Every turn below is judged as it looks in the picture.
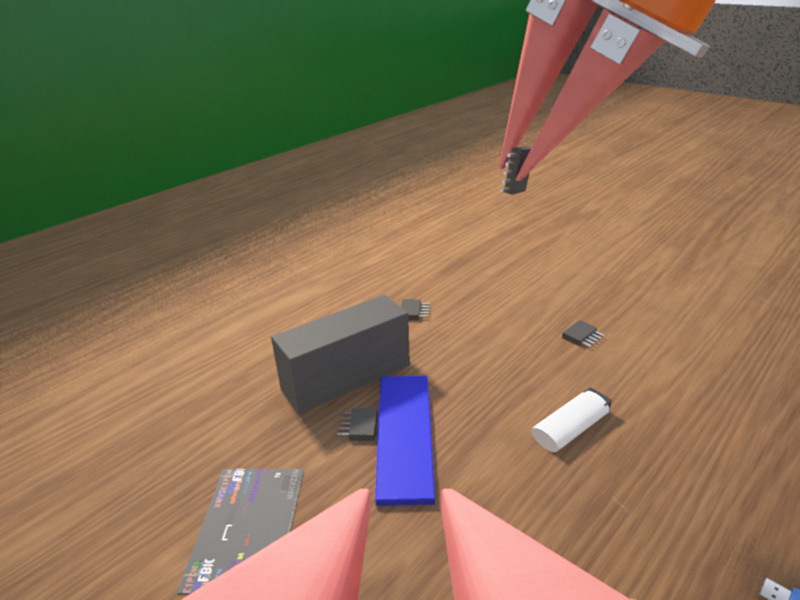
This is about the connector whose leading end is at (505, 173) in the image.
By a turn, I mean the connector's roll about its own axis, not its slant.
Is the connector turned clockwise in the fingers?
no

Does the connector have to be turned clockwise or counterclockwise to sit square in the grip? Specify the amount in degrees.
clockwise, 18 degrees

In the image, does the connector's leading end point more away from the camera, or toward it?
toward
